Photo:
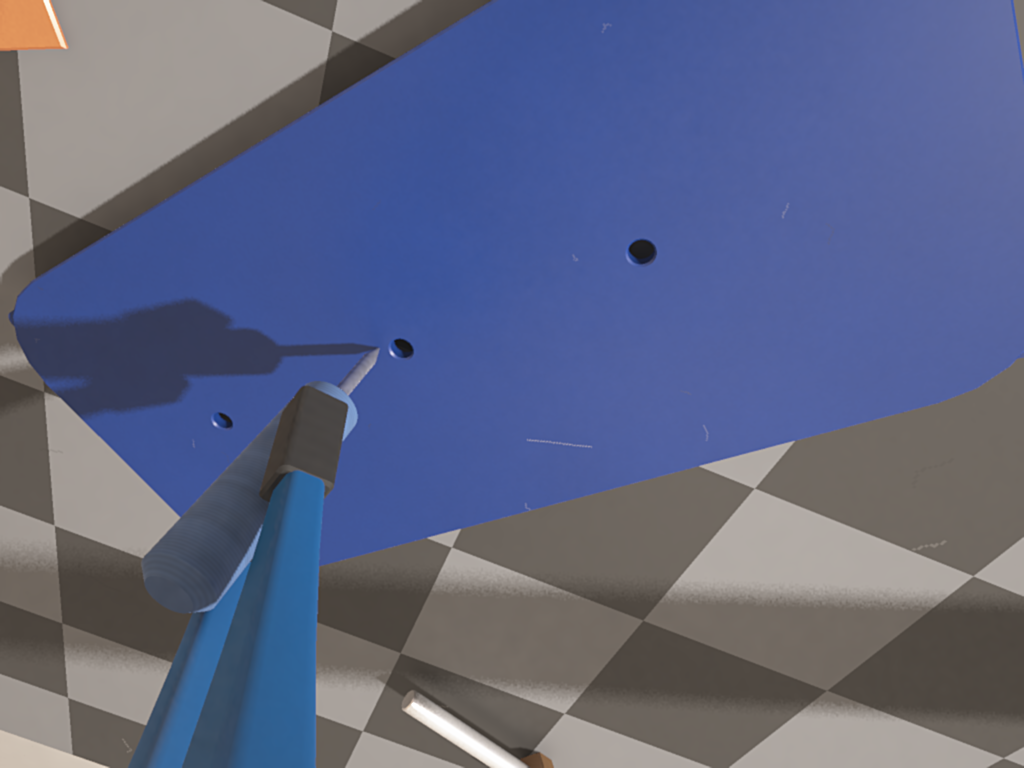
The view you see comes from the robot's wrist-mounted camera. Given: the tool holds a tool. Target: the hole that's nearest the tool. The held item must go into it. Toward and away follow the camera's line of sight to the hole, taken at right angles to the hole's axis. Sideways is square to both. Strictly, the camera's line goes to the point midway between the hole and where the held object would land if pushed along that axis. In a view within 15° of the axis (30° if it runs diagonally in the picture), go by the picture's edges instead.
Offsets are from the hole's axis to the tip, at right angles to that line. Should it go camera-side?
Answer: Yes.

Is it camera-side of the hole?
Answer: No.

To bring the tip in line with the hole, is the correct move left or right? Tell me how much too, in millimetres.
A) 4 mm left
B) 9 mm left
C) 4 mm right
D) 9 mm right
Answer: C
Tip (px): (378, 348)
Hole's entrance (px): (401, 349)
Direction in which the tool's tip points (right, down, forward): [0.29, -0.55, 0.78]
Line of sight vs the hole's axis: 38°
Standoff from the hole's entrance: 0 mm
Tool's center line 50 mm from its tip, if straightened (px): (260, 544)
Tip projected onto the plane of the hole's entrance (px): (378, 347)
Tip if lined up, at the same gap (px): (400, 349)
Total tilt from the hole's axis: 7°
